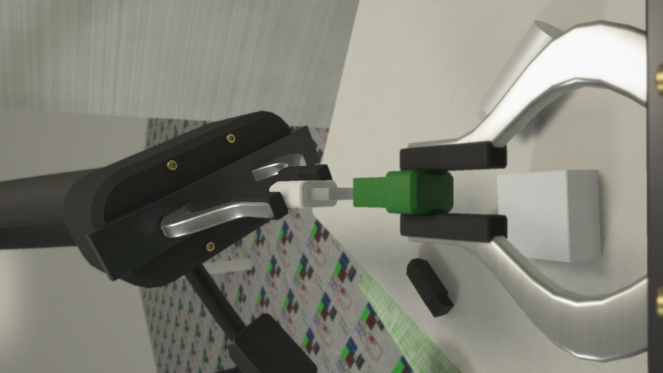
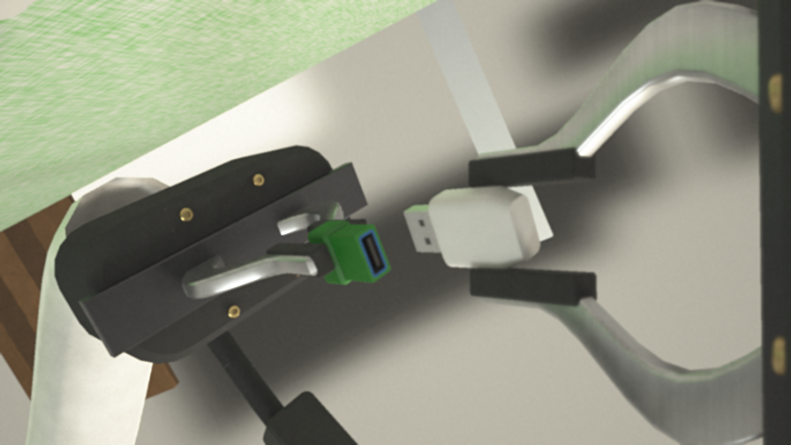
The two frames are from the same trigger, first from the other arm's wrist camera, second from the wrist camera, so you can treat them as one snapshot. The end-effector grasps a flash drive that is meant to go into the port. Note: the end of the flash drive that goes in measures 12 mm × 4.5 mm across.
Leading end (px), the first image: (341, 193)
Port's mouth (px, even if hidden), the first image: (371, 192)
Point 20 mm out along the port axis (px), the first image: (329, 192)
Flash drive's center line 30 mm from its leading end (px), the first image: (291, 194)
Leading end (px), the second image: (415, 228)
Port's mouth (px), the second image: (373, 253)
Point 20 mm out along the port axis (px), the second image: (419, 255)
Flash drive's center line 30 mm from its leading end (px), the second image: (505, 227)
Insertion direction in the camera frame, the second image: [-0.68, 0.01, 0.74]
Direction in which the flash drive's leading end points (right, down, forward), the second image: [-0.68, 0.01, 0.74]
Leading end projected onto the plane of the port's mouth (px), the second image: (362, 229)
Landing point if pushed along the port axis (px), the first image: (389, 193)
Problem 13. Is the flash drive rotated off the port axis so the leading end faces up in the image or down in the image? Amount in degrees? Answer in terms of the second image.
0°
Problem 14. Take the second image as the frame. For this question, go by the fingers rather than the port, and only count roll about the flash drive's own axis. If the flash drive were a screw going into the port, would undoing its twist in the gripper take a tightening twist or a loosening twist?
It would take a tightening twist of 25 degrees.
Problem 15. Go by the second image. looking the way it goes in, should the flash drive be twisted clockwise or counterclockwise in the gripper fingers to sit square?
clockwise
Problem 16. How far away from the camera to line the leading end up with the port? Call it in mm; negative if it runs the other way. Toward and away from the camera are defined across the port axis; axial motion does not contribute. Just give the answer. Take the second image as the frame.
4
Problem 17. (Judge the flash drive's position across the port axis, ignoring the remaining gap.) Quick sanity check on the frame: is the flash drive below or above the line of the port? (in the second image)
Above
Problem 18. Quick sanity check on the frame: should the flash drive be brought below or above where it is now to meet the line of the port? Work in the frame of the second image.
Below
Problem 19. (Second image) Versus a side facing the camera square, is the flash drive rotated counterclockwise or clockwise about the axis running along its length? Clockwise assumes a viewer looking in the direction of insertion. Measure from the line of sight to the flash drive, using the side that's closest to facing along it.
Counterclockwise
